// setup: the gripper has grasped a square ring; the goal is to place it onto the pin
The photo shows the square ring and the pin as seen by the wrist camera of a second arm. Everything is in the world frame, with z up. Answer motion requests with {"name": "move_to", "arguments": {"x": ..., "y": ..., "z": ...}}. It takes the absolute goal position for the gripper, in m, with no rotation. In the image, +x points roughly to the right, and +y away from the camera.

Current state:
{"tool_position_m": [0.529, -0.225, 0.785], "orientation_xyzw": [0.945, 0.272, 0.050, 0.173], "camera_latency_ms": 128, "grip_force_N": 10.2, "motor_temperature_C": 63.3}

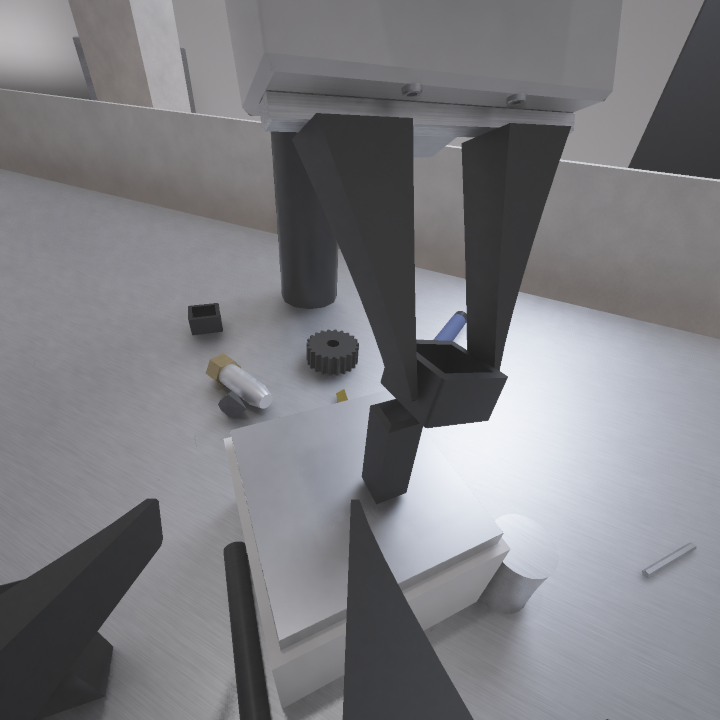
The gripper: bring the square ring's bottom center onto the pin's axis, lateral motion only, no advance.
{"name": "move_to", "arguments": {"x": 0.517, "y": -0.227, "z": 0.785}}
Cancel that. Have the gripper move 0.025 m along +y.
{"name": "move_to", "arguments": {"x": 0.529, "y": -0.200, "z": 0.785}}
